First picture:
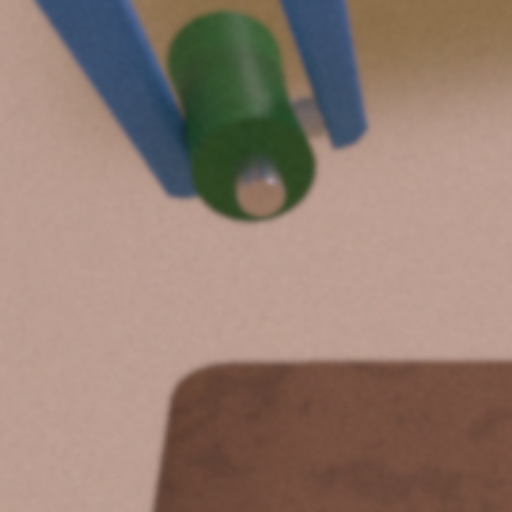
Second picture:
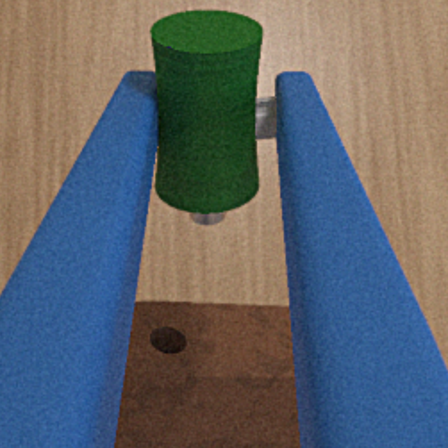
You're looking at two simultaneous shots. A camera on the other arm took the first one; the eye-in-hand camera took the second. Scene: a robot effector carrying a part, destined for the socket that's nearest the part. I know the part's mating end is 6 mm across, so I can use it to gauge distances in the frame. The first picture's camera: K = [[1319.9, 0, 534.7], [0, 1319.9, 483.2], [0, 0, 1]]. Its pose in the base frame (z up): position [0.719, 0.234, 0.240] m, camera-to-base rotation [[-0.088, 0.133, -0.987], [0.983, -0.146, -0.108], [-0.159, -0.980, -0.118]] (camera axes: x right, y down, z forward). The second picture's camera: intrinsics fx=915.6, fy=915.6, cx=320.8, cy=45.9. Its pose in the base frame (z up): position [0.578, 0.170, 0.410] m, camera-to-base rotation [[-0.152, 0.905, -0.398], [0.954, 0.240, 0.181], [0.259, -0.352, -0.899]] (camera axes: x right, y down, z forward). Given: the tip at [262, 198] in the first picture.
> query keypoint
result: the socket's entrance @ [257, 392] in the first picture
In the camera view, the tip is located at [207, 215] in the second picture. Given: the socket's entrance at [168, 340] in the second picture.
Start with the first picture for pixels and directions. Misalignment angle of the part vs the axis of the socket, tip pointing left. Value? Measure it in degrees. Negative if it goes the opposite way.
-13
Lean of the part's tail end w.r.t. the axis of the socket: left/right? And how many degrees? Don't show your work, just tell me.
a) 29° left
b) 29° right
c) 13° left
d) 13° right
c
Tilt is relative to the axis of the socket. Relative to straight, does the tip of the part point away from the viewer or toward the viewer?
toward
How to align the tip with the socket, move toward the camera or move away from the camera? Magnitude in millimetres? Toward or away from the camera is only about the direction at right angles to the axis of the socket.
3.9 mm away
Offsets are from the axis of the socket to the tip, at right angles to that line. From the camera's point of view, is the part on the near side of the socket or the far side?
The near side.
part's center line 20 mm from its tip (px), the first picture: [238, 112]
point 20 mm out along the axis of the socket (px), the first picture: [269, 275]
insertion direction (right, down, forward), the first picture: [0.05, 0.79, -0.61]
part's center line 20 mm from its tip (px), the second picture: [207, 105]
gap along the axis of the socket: 30.1 mm
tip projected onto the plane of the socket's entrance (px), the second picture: [164, 357]
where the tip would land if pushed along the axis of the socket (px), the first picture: [242, 367]
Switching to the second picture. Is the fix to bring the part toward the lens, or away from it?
Away from the lens, 4.4 mm.
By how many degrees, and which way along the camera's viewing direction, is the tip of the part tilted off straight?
2° away from the camera
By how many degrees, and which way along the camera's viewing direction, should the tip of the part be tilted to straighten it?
2° toward the camera
